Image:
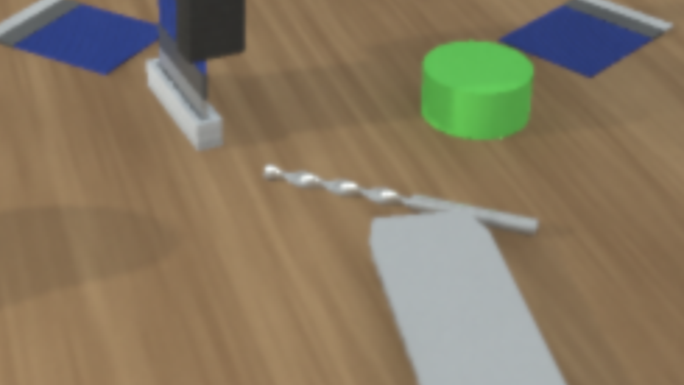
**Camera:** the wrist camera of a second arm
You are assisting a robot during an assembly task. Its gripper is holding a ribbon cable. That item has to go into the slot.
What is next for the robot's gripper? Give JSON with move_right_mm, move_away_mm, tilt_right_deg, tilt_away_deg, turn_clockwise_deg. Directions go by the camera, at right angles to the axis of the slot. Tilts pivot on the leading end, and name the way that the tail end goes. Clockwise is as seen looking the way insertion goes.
{"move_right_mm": 0.0, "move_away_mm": 0.0, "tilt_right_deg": 0, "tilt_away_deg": 0, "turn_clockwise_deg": 0}

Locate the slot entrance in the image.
(183, 88)

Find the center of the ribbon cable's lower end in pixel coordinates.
(183, 88)

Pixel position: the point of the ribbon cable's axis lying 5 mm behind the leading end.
(182, 67)

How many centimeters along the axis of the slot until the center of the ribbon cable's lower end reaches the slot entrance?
0.0 cm

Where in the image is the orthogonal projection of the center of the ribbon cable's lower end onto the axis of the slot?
(183, 88)

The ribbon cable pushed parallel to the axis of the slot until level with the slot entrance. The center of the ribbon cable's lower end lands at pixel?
(183, 88)
